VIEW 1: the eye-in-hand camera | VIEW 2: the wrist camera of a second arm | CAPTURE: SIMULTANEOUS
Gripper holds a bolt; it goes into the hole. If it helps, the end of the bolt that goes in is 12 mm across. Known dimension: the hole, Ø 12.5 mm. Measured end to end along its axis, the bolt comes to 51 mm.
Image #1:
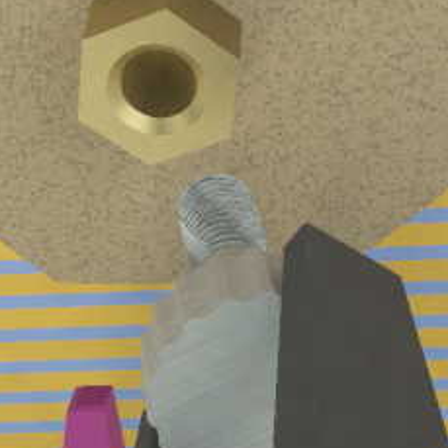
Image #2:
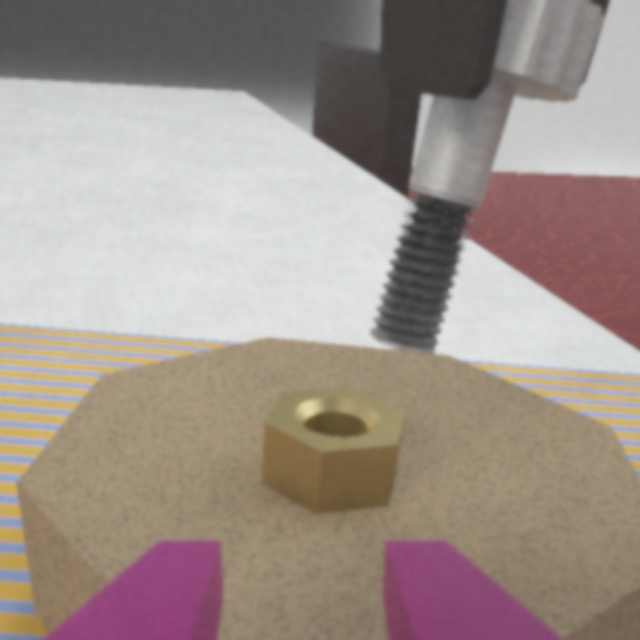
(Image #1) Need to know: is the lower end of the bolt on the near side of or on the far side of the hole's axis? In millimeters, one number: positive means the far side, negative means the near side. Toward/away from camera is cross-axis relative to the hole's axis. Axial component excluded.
7.9
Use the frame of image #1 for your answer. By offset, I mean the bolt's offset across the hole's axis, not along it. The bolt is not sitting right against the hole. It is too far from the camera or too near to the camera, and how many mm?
Too far from the camera, by 7.9 mm.
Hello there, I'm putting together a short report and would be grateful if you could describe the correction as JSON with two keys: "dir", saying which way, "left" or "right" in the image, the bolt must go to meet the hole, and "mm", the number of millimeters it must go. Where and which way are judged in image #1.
{"dir": "left", "mm": 10.5}
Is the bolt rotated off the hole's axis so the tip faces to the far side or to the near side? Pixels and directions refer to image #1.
Far side
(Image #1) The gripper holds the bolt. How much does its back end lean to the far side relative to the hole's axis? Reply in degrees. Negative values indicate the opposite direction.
-9
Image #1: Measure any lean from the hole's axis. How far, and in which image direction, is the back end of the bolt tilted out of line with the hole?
8° to the right
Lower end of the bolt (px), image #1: [215, 206]
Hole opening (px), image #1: [157, 90]
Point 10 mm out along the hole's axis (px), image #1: [153, 123]
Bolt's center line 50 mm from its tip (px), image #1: [263, 388]
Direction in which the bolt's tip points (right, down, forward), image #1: [-0.15, -0.53, 0.83]
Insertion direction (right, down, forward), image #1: [0.00, -0.65, 0.76]
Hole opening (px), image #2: [337, 416]
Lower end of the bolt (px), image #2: [402, 343]
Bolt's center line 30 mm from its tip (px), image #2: [456, 154]
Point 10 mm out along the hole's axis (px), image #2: [342, 368]
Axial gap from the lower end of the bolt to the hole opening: 19.3 mm
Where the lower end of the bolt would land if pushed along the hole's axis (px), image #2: [387, 444]
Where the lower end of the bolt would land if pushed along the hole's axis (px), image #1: [218, 139]
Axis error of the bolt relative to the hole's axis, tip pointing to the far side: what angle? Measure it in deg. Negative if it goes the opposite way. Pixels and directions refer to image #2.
-9
